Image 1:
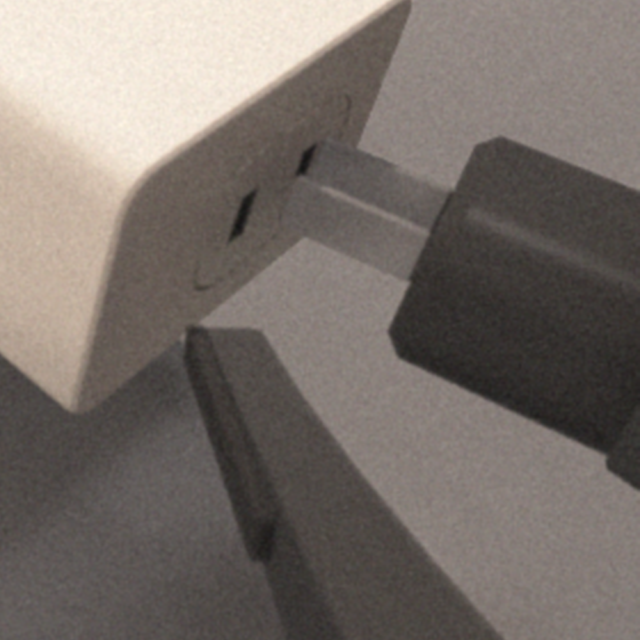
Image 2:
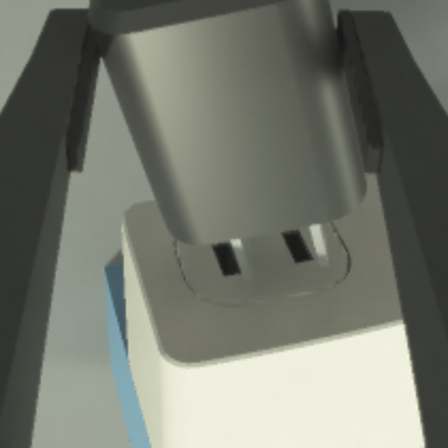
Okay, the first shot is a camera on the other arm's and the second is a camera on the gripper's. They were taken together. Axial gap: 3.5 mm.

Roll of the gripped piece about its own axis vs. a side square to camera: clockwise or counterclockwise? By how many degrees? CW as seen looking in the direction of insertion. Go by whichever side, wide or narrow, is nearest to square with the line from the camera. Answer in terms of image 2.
8.0 deg clockwise
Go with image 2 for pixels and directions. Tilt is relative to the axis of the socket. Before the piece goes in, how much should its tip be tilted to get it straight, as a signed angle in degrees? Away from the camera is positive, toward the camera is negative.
-5.2°
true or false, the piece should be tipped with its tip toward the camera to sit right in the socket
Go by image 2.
true
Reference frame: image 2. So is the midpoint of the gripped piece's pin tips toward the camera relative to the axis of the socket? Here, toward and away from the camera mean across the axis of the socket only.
Yes
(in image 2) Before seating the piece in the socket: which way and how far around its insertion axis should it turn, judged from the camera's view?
counterclockwise 14.2°
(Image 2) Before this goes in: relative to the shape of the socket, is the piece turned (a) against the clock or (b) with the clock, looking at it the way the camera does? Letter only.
b
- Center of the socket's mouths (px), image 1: [273, 192]
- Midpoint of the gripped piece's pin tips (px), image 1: [301, 178]
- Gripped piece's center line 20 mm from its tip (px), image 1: [467, 250]
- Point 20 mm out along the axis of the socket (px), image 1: [413, 286]
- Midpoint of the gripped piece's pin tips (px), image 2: [285, 260]
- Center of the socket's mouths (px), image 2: [262, 252]
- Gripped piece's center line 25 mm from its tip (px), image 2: [254, 155]
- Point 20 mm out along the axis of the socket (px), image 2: [267, 164]
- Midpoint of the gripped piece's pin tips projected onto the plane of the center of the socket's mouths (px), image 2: [284, 275]
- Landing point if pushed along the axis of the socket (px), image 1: [276, 162]
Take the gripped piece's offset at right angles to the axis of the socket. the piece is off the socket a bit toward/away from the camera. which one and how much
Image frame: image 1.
toward, 5.8 mm
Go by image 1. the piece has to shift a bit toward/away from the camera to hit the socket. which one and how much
away, 5.8 mm
